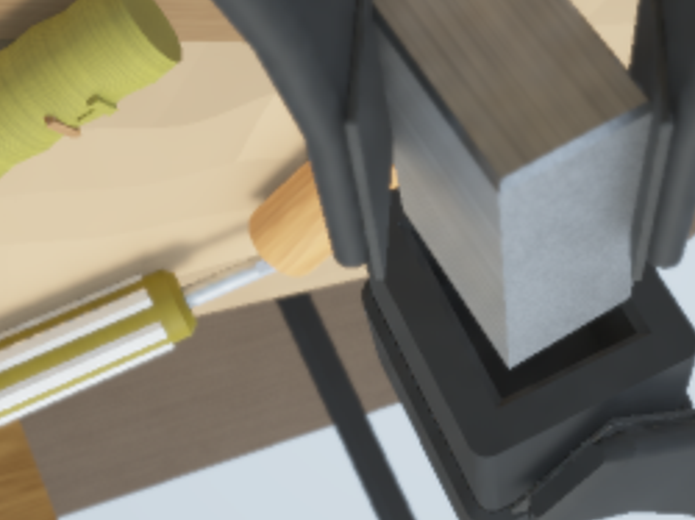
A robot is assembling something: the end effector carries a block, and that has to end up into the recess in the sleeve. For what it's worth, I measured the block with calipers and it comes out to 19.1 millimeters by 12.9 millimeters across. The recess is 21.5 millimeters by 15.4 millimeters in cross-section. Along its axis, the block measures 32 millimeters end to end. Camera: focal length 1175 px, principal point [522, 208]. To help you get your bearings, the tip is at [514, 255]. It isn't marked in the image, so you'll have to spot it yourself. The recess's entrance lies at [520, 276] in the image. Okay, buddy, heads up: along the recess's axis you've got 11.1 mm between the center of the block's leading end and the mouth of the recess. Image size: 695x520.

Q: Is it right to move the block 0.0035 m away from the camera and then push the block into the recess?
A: Not yet. Roll the block 4.7° clockwise, as seen from its tail end. Then make that move, and slide it straight in.
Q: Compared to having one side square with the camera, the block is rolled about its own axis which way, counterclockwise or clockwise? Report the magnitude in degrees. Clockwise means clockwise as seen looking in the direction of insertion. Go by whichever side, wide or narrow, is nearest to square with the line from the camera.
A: 29.8° counterclockwise
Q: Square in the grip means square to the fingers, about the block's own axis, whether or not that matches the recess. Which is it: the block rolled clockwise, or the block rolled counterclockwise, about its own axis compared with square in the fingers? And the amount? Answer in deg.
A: 32.0° counterclockwise
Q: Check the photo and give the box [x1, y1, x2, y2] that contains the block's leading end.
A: [412, 158, 620, 362]
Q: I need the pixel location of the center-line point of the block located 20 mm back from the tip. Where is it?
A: [509, 138]
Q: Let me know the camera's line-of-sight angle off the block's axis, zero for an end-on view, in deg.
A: 27.2
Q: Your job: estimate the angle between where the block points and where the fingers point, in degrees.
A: 3.0
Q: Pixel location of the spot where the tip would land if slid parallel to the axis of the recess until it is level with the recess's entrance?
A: [516, 307]
